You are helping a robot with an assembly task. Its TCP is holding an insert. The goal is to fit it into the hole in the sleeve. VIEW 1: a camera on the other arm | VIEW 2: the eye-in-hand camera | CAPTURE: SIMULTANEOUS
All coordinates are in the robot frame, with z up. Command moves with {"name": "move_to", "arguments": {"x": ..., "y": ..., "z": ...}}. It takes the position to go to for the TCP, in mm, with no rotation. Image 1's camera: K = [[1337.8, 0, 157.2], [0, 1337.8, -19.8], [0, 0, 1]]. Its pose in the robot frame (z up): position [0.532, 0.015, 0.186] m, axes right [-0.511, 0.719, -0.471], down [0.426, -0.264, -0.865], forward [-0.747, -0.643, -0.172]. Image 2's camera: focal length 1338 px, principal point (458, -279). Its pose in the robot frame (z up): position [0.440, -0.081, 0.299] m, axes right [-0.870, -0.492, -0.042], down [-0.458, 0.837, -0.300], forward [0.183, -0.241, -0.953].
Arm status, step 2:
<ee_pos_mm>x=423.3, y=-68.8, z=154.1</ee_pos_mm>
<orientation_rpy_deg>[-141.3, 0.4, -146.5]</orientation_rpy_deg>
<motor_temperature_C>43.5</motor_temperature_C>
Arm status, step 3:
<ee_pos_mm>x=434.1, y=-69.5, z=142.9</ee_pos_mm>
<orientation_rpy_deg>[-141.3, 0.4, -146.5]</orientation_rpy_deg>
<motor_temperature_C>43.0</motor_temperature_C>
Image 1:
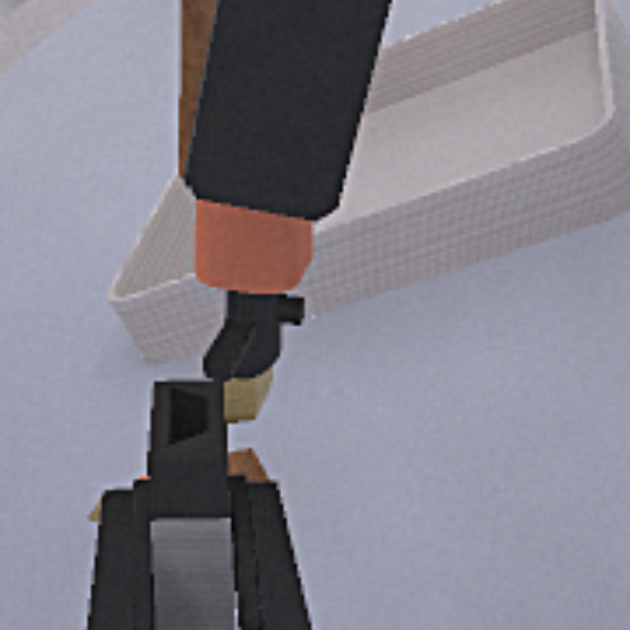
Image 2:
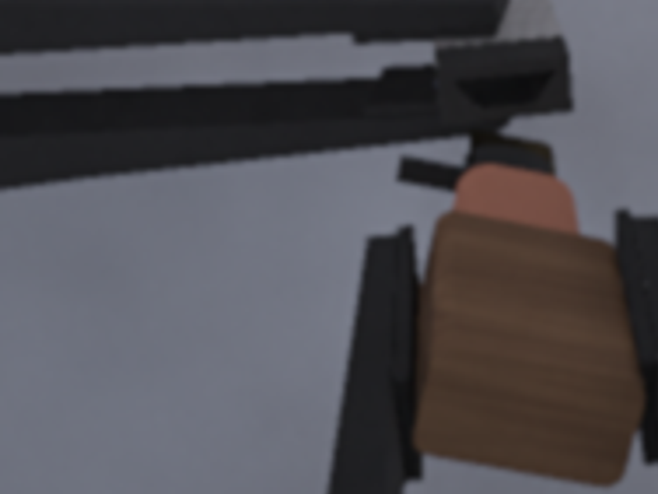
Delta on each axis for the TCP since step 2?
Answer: x=10.8, y=-0.7, z=-11.2

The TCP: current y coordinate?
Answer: -69.5
